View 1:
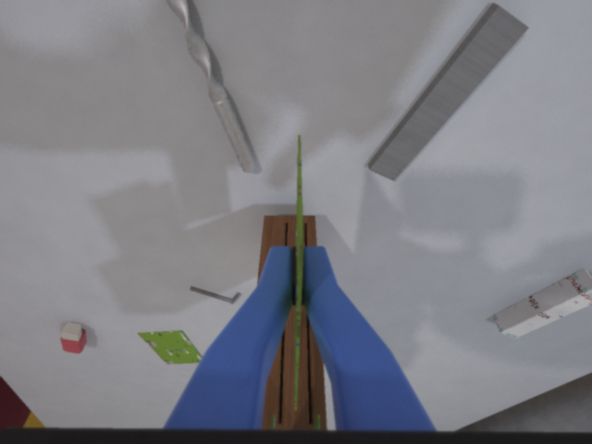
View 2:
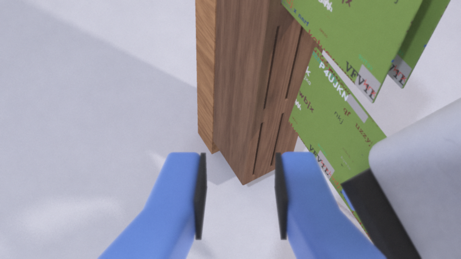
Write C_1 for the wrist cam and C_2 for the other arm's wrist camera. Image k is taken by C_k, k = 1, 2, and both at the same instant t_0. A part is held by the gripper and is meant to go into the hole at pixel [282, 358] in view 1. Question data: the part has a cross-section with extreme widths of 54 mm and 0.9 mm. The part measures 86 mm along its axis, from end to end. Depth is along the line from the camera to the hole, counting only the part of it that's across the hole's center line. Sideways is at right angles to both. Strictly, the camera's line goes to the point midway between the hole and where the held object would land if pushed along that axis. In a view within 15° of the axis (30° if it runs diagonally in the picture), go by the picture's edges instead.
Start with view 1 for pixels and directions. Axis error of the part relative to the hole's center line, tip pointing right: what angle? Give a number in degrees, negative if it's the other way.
-1

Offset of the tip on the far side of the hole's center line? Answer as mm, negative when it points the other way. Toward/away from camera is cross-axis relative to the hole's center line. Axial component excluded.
-0.4

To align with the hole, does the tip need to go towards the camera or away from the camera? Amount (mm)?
0.4 mm away

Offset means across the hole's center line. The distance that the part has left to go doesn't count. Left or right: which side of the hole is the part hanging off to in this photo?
right

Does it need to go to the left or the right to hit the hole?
left

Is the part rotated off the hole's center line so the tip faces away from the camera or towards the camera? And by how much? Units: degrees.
5° towards

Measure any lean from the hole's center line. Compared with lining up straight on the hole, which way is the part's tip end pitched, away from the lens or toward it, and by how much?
Toward the lens, 5°

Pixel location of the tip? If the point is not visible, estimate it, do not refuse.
[295, 345]

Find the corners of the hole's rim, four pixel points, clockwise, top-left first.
[282, 309], [285, 309], [281, 420], [278, 419]

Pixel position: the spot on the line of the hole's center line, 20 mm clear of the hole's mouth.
[281, 337]

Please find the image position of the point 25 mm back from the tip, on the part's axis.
[296, 311]

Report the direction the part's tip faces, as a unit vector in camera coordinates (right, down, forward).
[0.00, 0.76, 0.65]

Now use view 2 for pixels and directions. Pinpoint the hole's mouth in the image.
[295, 62]

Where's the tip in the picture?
[300, 88]

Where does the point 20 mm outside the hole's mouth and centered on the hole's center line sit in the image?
[322, 94]

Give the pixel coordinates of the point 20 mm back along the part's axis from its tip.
[327, 124]

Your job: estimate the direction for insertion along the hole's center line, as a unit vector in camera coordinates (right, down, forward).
[-0.50, -0.73, 0.46]

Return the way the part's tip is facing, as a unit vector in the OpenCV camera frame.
[-0.49, -0.78, 0.40]

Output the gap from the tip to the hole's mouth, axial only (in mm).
13.0

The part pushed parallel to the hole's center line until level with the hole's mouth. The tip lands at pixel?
[283, 67]

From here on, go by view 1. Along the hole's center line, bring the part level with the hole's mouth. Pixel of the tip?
[295, 358]
